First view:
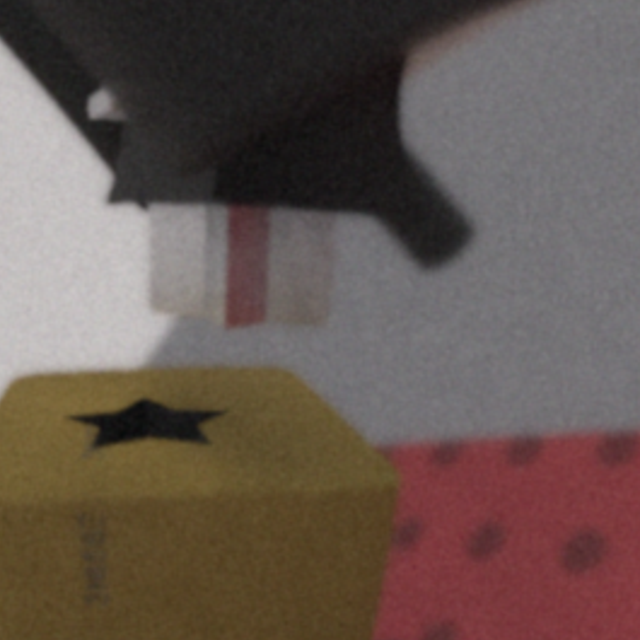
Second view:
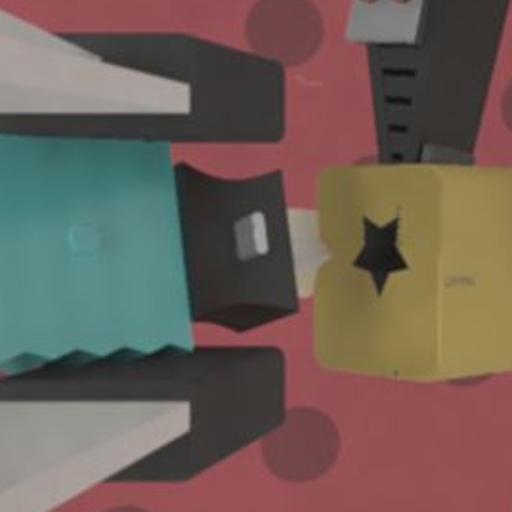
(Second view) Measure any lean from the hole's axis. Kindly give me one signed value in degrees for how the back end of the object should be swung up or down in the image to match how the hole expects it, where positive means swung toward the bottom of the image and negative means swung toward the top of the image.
+2°
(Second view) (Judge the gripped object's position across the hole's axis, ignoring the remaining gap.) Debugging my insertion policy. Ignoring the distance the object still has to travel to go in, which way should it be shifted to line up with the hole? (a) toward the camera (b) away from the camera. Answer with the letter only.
a
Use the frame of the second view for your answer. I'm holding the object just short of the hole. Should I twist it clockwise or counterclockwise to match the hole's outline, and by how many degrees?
Clockwise, 16 degrees.
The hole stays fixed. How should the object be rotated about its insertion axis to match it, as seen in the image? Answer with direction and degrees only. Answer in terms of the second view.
clockwise 16 degrees
